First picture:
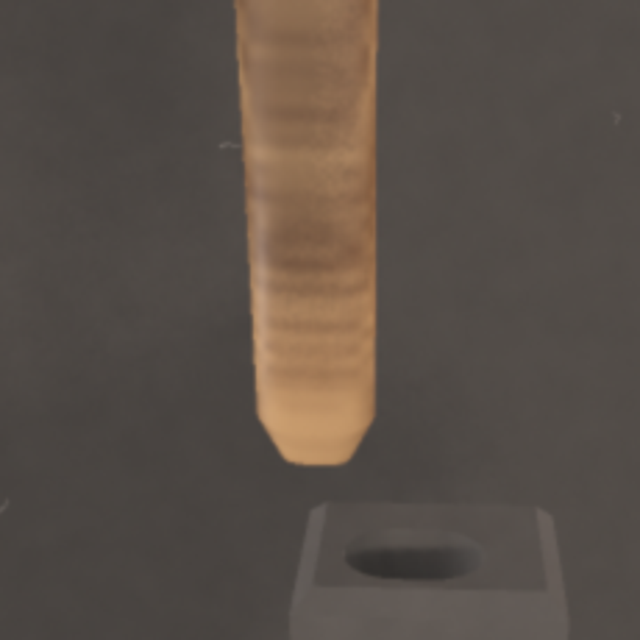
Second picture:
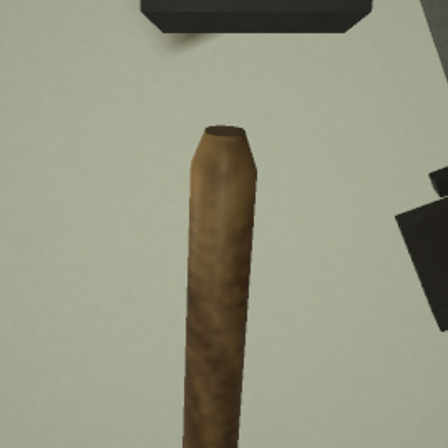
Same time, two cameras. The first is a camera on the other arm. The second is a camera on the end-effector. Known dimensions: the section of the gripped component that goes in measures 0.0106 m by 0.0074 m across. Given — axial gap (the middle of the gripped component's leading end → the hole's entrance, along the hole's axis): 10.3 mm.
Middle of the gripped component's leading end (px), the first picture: (317, 454)
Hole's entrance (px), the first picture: (414, 553)
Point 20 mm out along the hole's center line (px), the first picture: (416, 351)
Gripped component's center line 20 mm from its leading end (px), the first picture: (311, 230)
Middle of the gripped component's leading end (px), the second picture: (225, 130)
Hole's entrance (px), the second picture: (228, 32)
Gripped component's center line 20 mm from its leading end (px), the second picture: (217, 291)
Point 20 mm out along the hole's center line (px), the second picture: (226, 191)
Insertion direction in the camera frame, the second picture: [0.00, -0.95, -0.32]
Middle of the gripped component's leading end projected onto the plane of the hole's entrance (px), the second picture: (226, 33)
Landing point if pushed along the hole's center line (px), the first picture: (320, 554)
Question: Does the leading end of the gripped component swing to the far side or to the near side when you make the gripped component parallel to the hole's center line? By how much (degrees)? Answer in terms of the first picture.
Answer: Near side, 2°
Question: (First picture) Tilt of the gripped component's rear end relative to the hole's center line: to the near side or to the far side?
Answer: Near side
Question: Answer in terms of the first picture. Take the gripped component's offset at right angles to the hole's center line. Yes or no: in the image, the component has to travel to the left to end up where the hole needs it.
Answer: No
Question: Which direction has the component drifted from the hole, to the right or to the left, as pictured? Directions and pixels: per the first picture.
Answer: It has drifted to the left.
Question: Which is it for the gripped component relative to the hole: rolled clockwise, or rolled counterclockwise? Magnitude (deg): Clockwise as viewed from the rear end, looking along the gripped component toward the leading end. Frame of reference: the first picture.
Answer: 0°
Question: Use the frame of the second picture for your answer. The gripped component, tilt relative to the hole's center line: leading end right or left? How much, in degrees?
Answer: Right, 2°
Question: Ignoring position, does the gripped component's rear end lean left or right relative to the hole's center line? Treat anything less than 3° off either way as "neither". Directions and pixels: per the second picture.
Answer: neither
